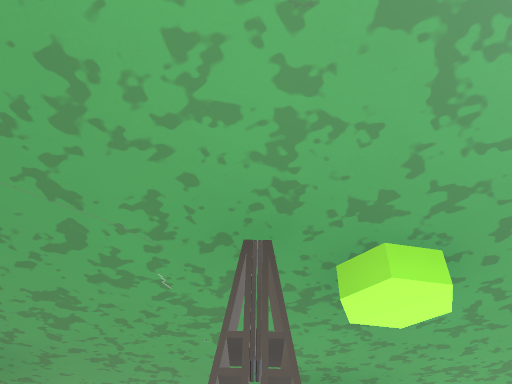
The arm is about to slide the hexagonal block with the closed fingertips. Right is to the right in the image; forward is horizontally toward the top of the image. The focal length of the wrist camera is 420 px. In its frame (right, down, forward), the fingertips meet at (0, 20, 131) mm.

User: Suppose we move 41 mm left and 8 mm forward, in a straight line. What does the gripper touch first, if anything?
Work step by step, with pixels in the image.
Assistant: Path of the gripper's tip: (257, 255) to (119, 238)
Height above the table: 8 mm to 8 mm
Nothing is in the way.
Answer: Nothing
